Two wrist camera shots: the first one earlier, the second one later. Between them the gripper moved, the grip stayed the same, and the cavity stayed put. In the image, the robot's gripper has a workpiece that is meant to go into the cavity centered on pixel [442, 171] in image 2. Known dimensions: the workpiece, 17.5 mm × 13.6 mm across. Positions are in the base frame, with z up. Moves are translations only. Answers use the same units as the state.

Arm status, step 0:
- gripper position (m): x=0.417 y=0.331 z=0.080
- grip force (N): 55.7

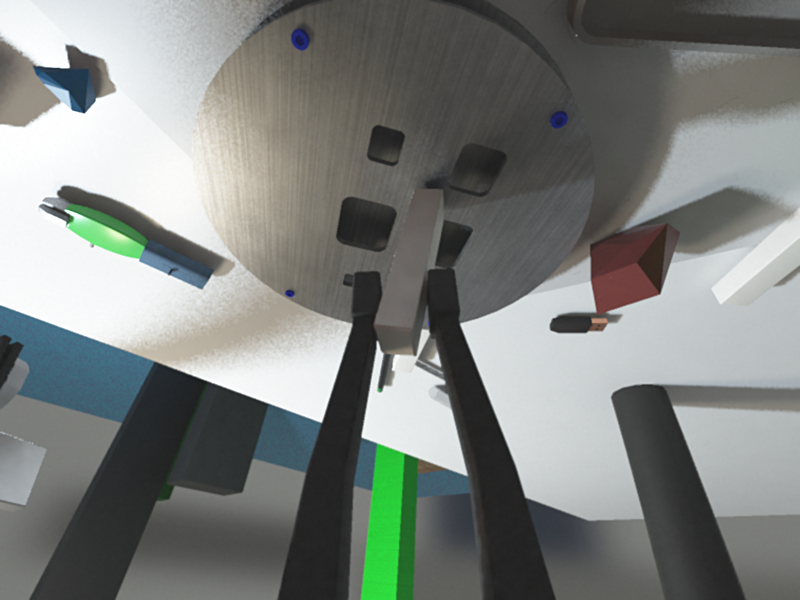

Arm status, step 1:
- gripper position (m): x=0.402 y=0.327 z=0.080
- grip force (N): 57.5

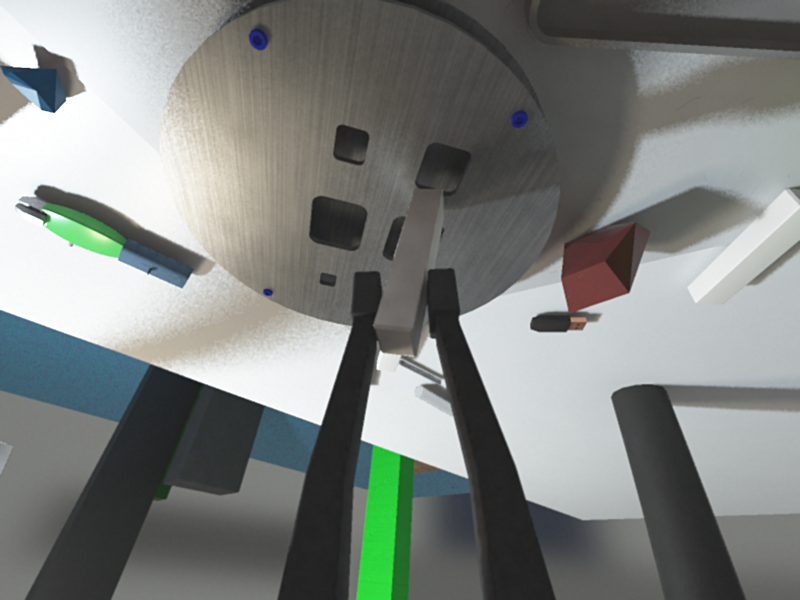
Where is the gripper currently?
x=0.402 y=0.327 z=0.080

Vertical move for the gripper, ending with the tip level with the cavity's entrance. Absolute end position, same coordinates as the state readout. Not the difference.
x=0.402 y=0.327 z=0.076

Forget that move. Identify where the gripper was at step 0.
x=0.417 y=0.331 z=0.080
